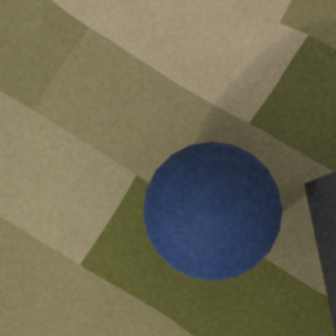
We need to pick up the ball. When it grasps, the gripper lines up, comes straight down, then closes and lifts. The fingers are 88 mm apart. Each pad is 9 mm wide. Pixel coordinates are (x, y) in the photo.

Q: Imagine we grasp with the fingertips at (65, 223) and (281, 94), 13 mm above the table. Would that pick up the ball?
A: No
